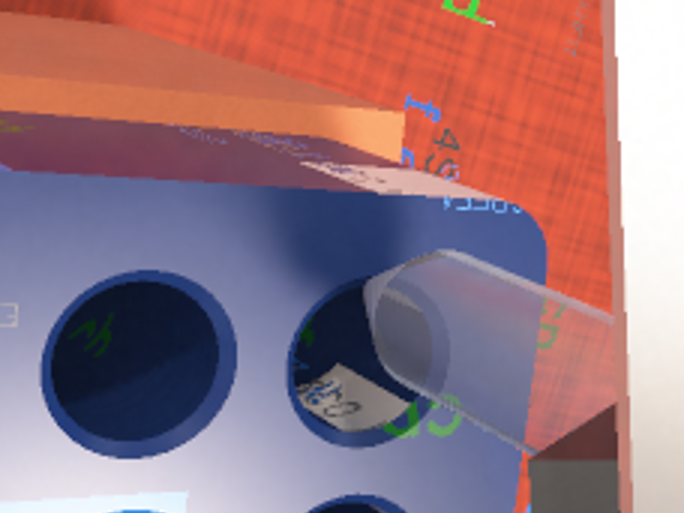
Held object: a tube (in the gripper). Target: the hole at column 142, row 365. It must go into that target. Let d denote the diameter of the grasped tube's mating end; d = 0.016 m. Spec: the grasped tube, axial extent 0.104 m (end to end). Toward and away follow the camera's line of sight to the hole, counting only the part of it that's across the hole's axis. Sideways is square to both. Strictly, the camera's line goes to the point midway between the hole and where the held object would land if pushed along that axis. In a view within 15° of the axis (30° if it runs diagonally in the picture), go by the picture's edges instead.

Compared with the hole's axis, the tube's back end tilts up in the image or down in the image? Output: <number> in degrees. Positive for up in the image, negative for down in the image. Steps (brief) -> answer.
Tip at (379, 292)
30 mm back along its center line: (513, 357)
If it were straight, that would be at (514, 356)
The difference has a component of 0.8 px down in the image
At about 9.69 px/mm, that's 0.8 / 9.69 = 0.1 mm
Its back end leans asin(0.1 / 30) = 0° that way
So: 0

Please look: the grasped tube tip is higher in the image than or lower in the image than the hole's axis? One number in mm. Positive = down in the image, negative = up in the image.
-19.9

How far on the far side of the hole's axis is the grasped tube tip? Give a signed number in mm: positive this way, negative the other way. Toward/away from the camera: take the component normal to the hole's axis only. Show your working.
Tip at (379, 292), hole at (142, 365)
Gap along the axis ≈ 0.2 mm
Pushed straight in, it lands at (378, 291)
Its miss has a component of 160.9 px farther from the camera
Scale that way ≈ 8.24 px/mm
Offset = 160.9 / 8.24 = 19.5 mm
So: 19.5

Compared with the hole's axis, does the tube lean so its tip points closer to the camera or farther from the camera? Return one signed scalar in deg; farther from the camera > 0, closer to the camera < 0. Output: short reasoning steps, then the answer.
If it were straight, the tube would be seen about 30° from end-on
It's seen about 30° from end-on
Its back end leans 30 - 30 = 0°
So: 0

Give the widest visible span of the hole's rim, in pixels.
174 px

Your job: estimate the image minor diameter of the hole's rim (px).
155 px

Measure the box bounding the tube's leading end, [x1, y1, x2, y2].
[363, 275, 394, 308]

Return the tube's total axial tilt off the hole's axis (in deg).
0 deg
